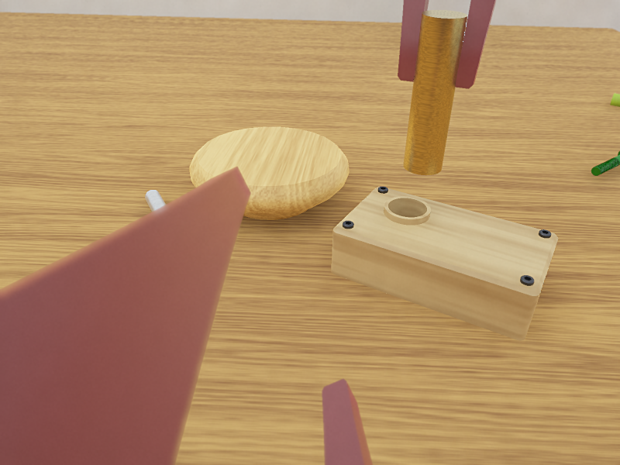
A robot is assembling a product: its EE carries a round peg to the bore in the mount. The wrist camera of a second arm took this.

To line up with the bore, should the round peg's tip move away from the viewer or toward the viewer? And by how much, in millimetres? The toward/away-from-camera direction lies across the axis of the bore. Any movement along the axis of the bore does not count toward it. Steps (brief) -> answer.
Bottom at [422, 166], bore at [407, 207]
Gap along the axis ≈ 17.1 mm
Pushed straight in, it lands at [417, 200]
Its miss has a component of 7.7 px away from the viewer
Scale that way ≈ 1.07 px/mm
Offset = 7.7 / 1.07 = 7.2 mm
Answer: 7.2 mm toward
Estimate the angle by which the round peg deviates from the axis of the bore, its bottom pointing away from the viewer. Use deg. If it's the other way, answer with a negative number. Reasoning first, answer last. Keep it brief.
Bottom at [422, 166]
50 mm back along its center line: [439, 49]
If it were straight, that would be at [439, 49]
The difference has a component of 0.0 px toward the viewer
At about 0.61 px/mm, that's 0.0 / 0.61 = 0.0 mm
Its back end leans asin(0.0 / 50) = 0° that way
Answer: 0
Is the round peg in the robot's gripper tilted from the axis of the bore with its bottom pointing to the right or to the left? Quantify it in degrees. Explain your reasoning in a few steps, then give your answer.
Bottom at [422, 166]
50 mm back along its center line: [439, 49]
If it were straight, that would be at [439, 49]
The difference has a component of 0.0 px to the right
At about 2.63 px/mm, that's 0.0 / 2.63 = 0.0 mm
Its back end leans asin(0.0 / 50) = 0° that way
Answer: 0°
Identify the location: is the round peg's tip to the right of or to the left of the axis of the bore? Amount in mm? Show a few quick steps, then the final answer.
Bottom at [422, 166], bore at [407, 207]
Gap along the axis ≈ 17.1 mm
Pushed straight in, it lands at [417, 200]
Its miss has a component of 8.9 px to the right
Scale that way ≈ 2.25 px/mm
Offset = 8.9 / 2.25 = 4.0 mm
Answer: 4.0 mm right
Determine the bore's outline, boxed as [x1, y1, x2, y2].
[388, 198, 427, 217]
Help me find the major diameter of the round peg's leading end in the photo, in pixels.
39
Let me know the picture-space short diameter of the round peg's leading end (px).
16
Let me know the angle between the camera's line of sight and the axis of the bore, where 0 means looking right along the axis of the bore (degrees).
61
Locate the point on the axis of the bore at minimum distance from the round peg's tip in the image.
[412, 172]
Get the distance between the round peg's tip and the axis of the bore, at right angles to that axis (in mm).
8.3
